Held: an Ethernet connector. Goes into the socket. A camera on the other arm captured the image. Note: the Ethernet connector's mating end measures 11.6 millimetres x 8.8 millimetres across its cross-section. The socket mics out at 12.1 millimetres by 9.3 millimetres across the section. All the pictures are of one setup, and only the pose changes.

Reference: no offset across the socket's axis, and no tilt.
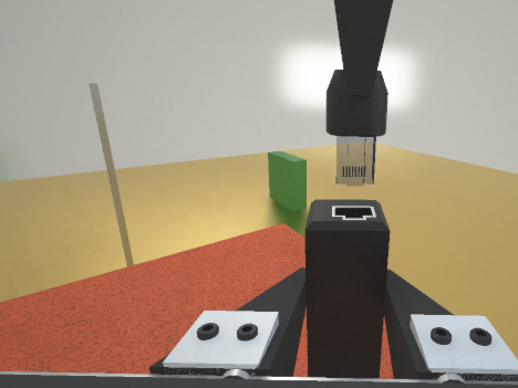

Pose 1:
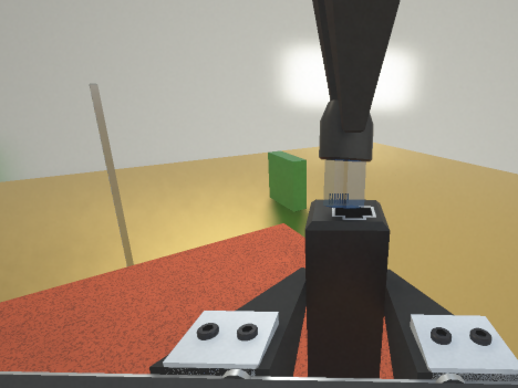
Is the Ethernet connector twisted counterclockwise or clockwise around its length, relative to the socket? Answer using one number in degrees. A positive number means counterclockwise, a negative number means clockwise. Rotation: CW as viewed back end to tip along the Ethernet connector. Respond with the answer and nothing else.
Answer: 30

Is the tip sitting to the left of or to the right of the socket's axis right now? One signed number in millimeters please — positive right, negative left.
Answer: -3.2

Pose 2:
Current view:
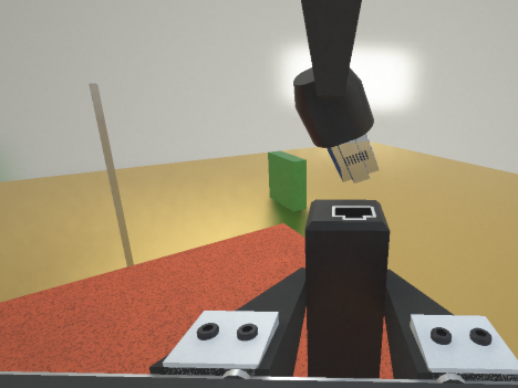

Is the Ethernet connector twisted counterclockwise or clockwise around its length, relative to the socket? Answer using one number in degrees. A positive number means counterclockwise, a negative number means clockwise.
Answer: 1

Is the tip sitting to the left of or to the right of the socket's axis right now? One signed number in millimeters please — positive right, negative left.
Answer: 1.5
